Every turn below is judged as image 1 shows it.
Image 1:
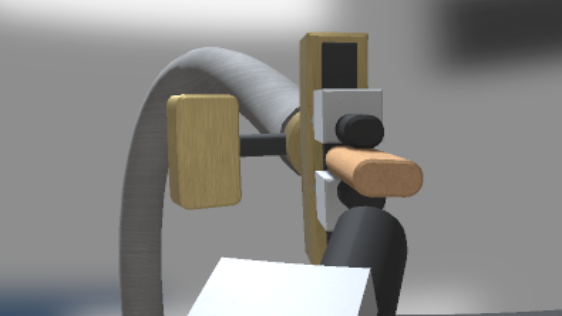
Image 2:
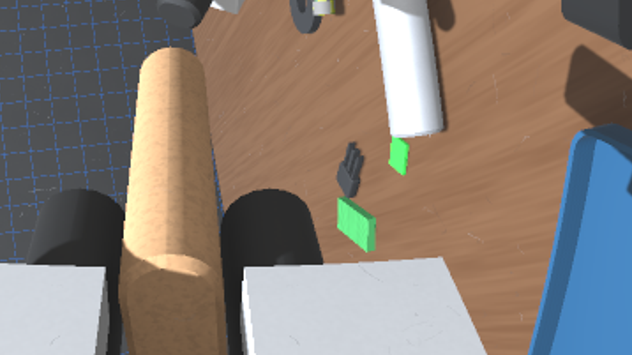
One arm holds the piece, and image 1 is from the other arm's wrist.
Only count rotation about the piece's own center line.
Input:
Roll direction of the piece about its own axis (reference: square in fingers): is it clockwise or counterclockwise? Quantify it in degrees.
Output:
5° clockwise

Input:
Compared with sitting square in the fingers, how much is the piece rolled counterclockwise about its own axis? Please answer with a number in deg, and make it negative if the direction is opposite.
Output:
-5

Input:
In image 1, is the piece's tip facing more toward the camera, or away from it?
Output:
toward
